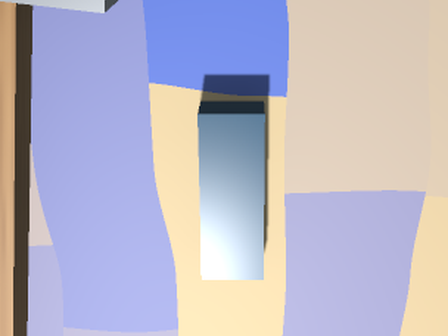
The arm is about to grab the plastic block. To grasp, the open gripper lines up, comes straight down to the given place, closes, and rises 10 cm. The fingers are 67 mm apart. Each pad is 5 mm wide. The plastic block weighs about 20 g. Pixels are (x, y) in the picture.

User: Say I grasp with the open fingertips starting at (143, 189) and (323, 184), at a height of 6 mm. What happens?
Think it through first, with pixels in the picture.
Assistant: Way in: clear.
The fingers overlap it by 8 mm from their tips.
Width at the pads: 23 mm
Once gripped, the pads press on it head-on.
Weight: about 20 g
Center of mass: (232, 191), 2 mm horizontally from the middle of where it's gripped
The pads can hold that.
Answer: It's held firmly, and lifts cleanly.
